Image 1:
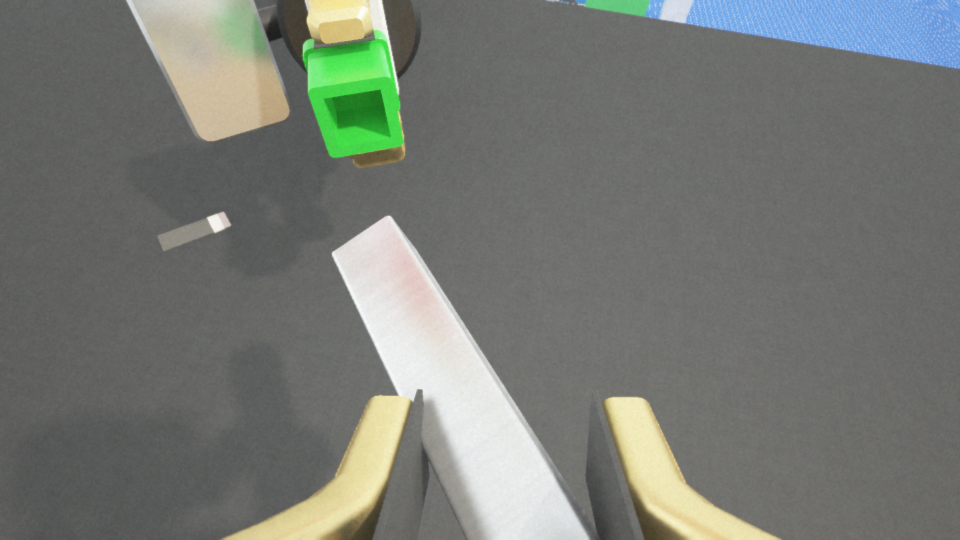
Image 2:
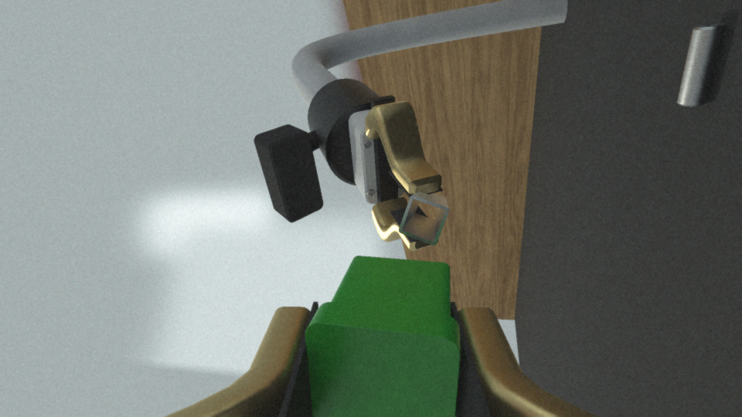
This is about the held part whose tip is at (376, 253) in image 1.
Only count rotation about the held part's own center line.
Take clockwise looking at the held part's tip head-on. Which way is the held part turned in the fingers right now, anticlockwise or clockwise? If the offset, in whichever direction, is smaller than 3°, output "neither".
Clockwise
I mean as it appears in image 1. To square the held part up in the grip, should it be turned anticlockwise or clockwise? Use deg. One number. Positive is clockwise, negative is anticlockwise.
17
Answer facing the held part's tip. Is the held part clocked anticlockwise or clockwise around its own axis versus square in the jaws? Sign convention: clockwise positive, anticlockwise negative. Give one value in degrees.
17
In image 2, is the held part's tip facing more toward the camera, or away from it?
Toward
